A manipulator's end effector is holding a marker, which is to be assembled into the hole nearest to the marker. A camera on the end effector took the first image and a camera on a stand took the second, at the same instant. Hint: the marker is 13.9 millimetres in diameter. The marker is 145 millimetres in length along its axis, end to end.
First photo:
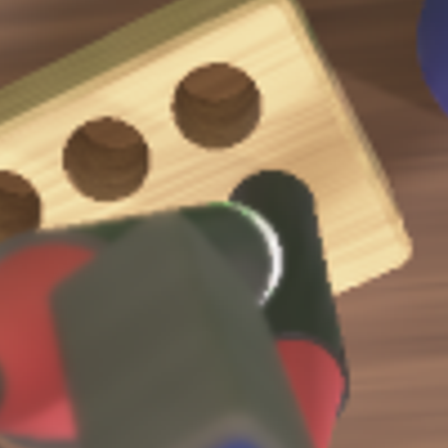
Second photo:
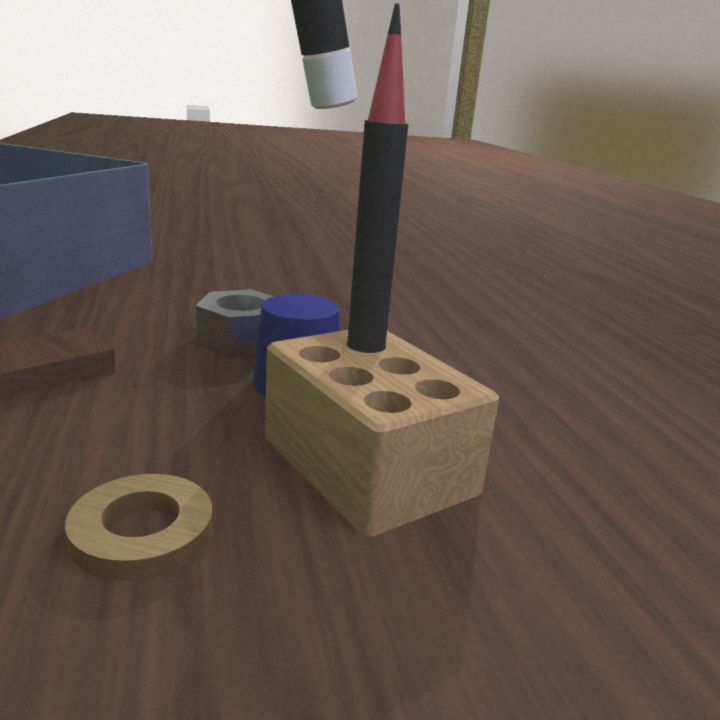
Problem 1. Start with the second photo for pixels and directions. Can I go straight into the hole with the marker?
Not yet. Tilt the marker's back end 14° right and 8° farther from the camera, pivoting on its leading end. Then guide it straight in.
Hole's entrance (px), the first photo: x=216, y=106
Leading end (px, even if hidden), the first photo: x=221, y=259
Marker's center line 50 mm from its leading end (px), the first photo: x=172, y=283
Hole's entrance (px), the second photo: x=319, y=353
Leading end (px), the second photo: x=334, y=104
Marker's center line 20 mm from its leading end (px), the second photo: x=321, y=29
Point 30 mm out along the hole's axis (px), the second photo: x=324, y=269
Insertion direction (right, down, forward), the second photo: [-0.08, 0.91, 0.40]
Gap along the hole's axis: 80 mm
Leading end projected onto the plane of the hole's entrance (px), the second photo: x=319, y=353
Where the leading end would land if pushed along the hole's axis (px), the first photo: x=216, y=107
